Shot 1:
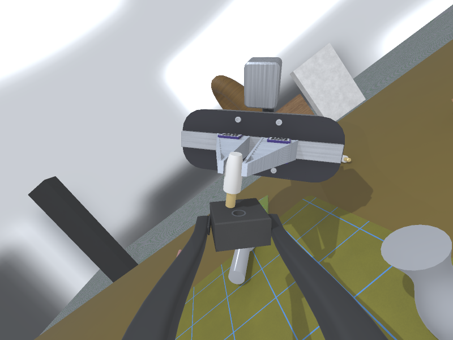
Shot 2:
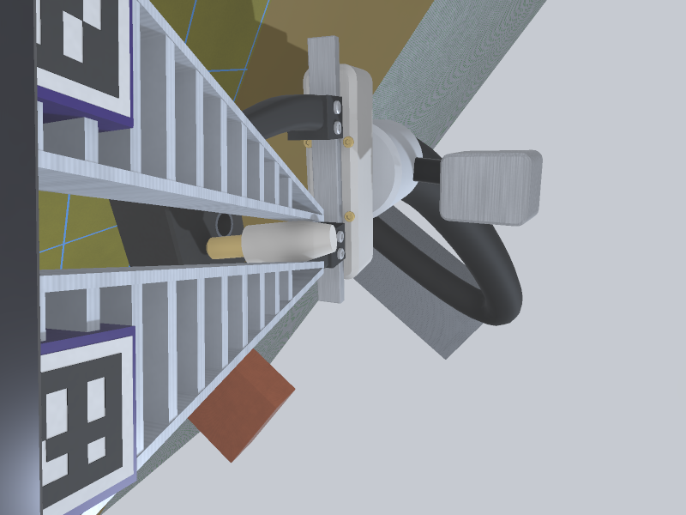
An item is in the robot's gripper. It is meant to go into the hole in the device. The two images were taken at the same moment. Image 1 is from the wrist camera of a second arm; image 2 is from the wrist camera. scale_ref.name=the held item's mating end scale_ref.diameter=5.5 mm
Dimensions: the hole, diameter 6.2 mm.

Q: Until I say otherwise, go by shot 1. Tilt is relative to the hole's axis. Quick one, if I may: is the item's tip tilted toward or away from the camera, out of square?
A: Away
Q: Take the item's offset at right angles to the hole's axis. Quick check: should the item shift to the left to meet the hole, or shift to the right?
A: It should shift to the right.
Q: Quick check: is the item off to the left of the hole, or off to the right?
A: It's off to the left.
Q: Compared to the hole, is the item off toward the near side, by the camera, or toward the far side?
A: Toward the far side, 7 mm.
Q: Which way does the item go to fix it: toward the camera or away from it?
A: Toward the camera, 7 mm.
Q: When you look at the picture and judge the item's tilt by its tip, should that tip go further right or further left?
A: The tip should go further right.
